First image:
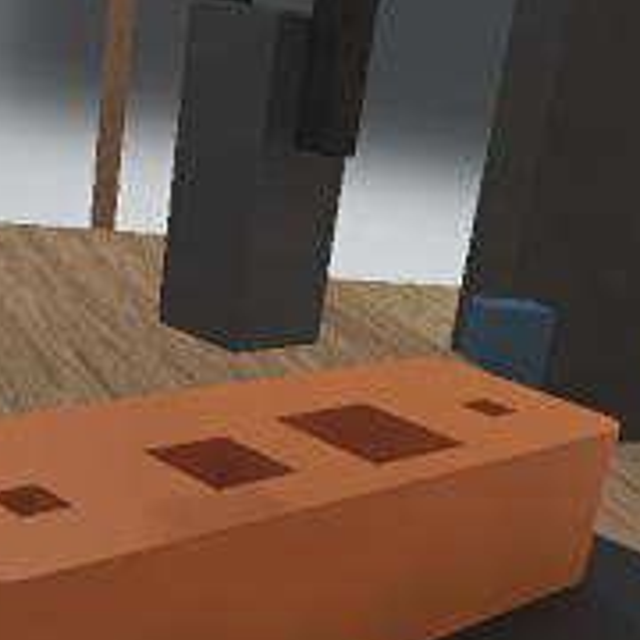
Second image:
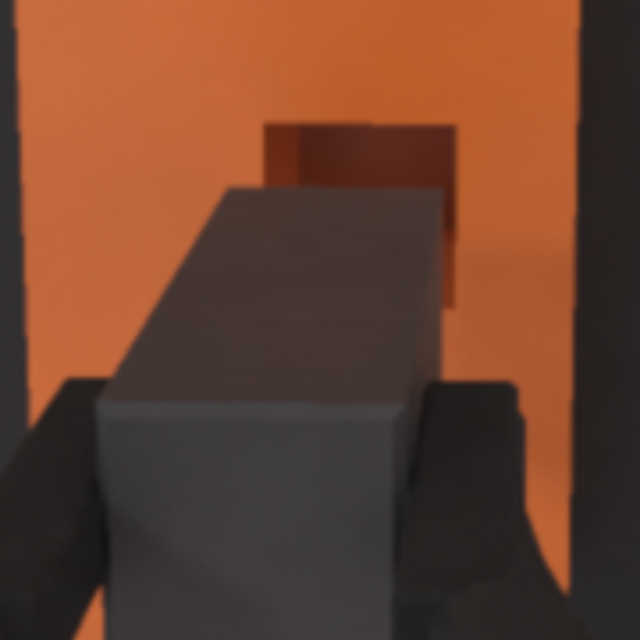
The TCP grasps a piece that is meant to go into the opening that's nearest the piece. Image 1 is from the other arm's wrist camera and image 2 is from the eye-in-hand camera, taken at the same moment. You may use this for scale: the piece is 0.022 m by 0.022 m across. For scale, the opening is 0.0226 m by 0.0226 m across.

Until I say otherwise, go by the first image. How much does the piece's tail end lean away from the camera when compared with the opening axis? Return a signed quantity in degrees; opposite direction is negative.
0
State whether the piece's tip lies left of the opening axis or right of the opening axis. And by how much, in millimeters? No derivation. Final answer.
0.0 mm
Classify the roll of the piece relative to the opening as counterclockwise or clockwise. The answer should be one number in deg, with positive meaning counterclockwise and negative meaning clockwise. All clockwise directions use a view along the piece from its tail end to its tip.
0
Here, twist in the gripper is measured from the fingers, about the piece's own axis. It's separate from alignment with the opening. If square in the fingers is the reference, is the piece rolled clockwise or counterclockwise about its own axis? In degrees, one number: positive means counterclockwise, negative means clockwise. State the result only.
0
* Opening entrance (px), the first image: [221, 461]
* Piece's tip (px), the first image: [237, 334]
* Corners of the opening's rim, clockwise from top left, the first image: [141, 451], [224, 436], [300, 471], [217, 490]
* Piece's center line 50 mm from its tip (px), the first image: [272, 60]
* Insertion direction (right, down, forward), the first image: [-0.14, 0.92, 0.36]
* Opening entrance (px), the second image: [360, 216]
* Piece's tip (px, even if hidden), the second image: [337, 288]
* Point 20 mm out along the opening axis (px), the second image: [343, 269]
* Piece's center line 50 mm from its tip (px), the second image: [269, 498]
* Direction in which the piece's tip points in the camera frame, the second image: [-0.02, -0.17, 0.99]
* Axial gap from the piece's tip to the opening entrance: 26.1 mm
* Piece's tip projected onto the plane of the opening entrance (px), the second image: [360, 216]
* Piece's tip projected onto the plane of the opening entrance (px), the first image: [221, 461]
